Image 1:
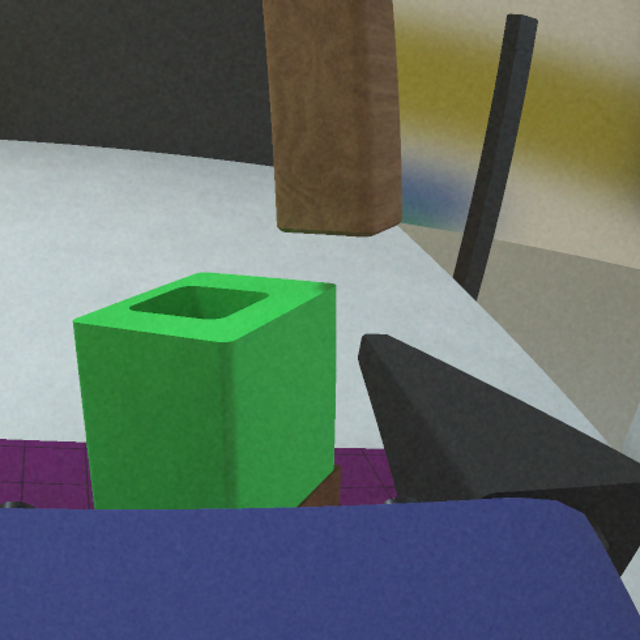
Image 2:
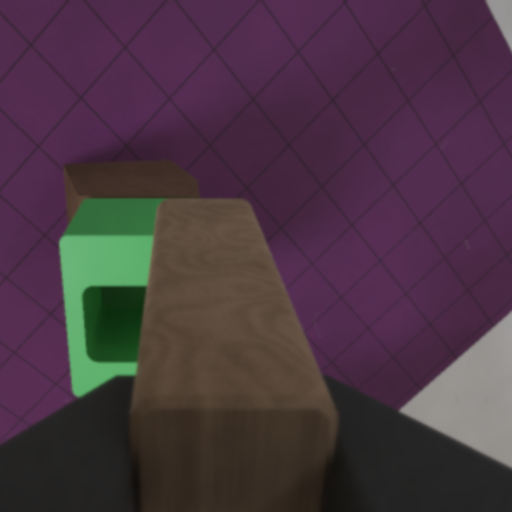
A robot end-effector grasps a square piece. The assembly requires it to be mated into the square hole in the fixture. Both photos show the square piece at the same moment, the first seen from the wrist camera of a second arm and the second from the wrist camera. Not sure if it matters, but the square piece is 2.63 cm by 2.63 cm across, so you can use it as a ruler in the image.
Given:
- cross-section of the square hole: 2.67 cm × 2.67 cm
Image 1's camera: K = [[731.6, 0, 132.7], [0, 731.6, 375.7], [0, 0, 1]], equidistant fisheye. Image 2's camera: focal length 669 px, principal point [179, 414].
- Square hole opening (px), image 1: [200, 301]
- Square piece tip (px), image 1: [341, 227]
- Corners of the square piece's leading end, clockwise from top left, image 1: [277, 232], [317, 219], [400, 223], [369, 237]
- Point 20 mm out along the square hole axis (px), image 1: [194, 218]
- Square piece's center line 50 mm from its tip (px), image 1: [331, 28]
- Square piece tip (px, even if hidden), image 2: [203, 245]
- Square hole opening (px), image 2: [125, 325]
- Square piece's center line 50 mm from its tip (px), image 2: [211, 309]
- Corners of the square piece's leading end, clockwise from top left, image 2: [160, 202], [248, 202], [244, 286], [161, 286]
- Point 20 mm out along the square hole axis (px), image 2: [120, 350]
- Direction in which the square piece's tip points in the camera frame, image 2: [0.00, -0.50, 0.87]
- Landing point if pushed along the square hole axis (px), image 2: [202, 232]
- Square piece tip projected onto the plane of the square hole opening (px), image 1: [342, 283]

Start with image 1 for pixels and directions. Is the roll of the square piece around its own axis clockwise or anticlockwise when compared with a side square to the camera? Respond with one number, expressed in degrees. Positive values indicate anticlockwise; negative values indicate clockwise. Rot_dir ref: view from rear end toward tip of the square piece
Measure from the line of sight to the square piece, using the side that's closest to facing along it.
-23

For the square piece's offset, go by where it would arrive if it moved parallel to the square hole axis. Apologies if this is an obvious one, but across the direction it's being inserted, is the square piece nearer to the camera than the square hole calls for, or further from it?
further
